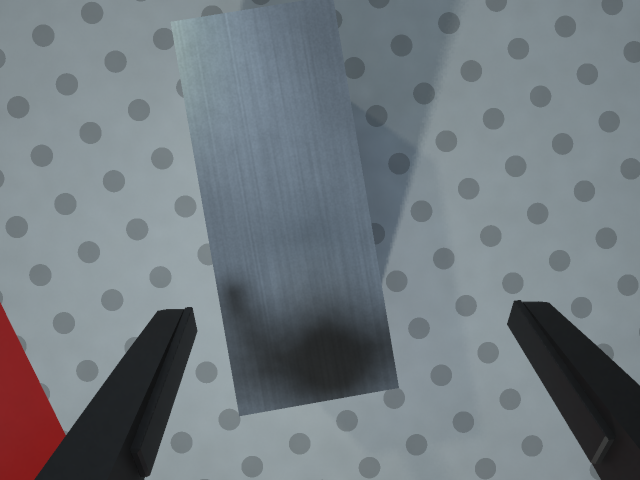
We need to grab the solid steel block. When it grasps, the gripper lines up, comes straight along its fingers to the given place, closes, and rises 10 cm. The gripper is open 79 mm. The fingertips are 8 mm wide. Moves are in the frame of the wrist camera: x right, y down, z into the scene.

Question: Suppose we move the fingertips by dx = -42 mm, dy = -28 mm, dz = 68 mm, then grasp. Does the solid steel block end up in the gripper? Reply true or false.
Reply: false

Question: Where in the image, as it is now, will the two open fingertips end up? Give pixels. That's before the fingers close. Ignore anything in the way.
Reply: (143, 218) and (334, 215)
